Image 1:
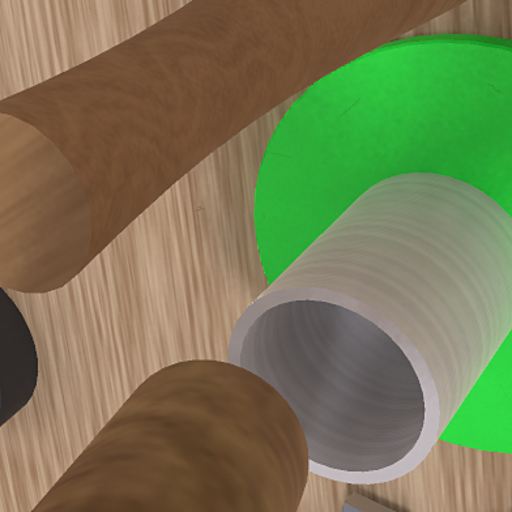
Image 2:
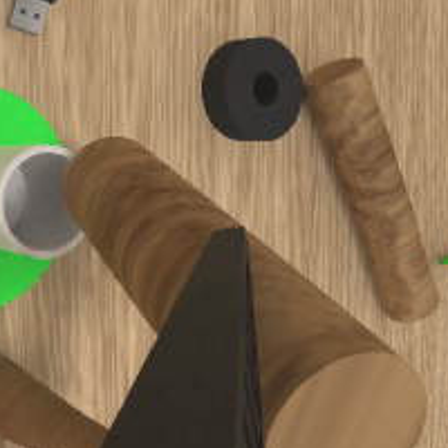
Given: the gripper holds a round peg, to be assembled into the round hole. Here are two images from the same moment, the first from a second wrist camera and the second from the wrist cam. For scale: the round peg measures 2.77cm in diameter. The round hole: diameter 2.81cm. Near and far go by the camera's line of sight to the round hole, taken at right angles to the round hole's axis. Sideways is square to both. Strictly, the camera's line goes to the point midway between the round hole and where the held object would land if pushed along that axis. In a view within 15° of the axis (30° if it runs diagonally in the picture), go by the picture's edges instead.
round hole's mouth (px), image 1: [328, 387]
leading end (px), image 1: [211, 452]
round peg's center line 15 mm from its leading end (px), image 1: [187, 492]
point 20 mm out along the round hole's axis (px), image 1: [268, 459]
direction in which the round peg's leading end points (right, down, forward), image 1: [0.38, -0.15, 0.91]
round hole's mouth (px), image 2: [47, 202]
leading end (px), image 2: [111, 185]
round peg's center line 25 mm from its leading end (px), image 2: [137, 213]
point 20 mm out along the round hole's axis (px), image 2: [83, 206]
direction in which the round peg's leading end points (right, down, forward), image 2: [-0.41, -0.44, 0.80]
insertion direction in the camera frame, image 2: [-0.66, -0.19, 0.72]
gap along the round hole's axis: 15.0 mm
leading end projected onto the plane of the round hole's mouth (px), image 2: [83, 182]
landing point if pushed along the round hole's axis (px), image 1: [257, 400]
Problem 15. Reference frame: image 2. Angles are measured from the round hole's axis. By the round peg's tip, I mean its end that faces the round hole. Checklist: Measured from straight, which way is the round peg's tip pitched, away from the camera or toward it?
The tip is pitched 14.6° away from the camera.
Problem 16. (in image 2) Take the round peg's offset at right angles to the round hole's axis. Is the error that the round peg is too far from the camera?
Yes
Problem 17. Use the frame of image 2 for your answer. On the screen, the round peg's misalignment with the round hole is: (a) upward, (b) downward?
(a) upward
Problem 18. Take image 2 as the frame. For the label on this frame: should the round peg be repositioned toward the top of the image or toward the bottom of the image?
Bottom
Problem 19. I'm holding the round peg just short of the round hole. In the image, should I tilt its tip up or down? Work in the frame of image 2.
Down
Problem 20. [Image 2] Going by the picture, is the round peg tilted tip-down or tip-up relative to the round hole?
tip-up
